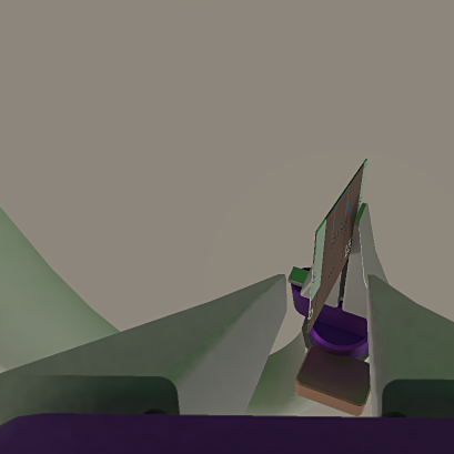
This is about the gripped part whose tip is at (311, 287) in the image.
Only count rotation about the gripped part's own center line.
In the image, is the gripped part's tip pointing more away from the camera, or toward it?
toward

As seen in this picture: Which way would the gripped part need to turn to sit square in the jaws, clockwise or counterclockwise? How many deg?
5 deg clockwise
